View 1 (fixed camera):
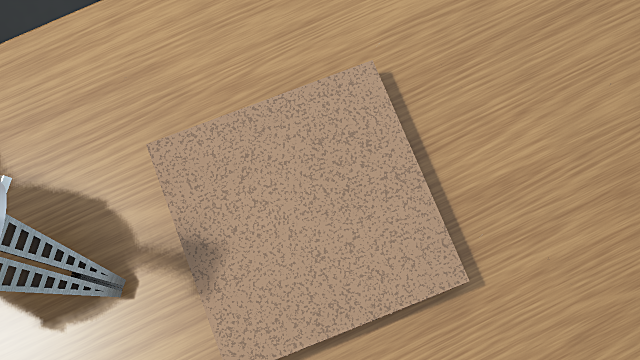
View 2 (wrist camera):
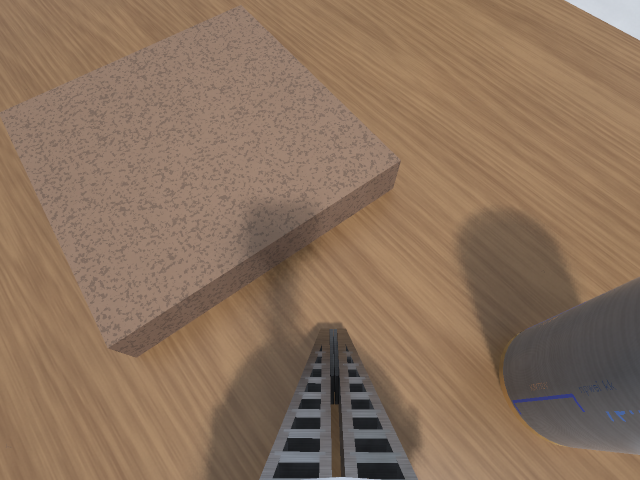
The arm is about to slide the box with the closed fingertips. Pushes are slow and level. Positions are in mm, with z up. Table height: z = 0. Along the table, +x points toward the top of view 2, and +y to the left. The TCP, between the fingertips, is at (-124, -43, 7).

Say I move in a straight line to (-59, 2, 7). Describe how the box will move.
It slides along with almost no turn.
